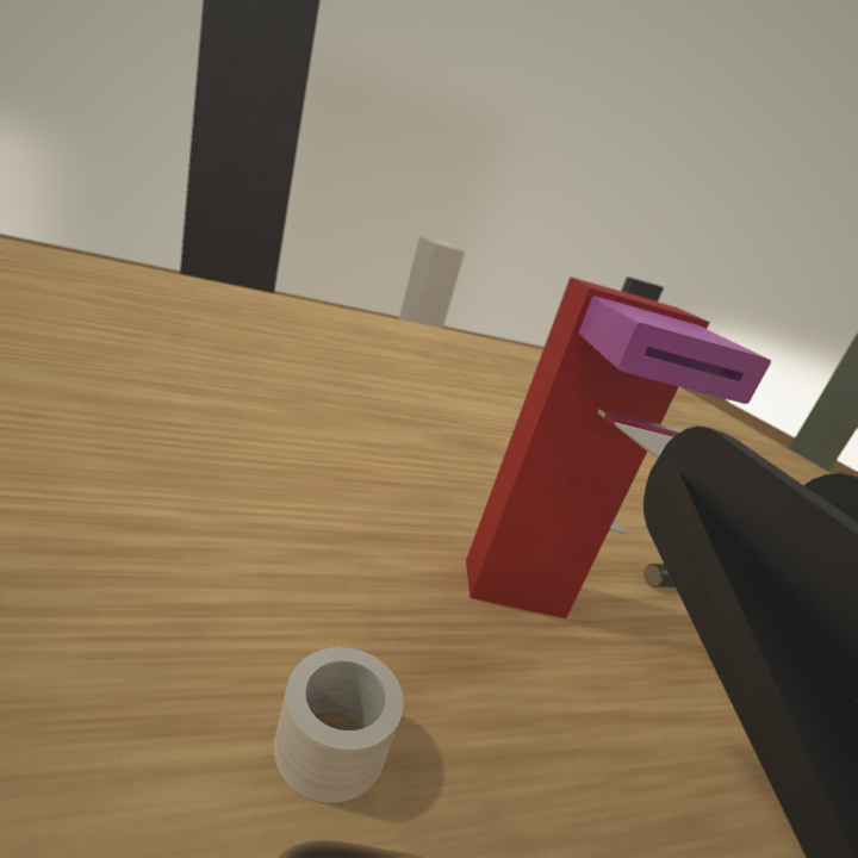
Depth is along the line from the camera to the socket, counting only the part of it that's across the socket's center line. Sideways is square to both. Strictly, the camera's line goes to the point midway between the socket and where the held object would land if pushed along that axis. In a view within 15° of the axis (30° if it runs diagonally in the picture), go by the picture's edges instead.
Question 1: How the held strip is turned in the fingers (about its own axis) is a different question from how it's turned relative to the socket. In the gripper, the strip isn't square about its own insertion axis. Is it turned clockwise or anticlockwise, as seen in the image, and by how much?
anticlockwise, 3°

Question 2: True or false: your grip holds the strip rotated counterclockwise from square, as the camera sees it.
True

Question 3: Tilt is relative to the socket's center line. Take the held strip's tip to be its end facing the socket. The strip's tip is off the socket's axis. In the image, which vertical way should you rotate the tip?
Up

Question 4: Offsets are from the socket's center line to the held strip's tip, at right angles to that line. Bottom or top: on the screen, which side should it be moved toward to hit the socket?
top
